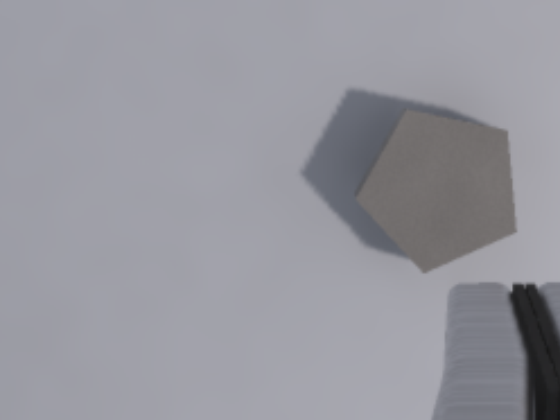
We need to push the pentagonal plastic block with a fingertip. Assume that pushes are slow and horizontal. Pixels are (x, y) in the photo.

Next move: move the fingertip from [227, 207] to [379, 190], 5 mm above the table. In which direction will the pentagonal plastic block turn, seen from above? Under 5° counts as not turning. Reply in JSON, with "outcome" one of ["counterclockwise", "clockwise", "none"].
{"outcome": "none"}
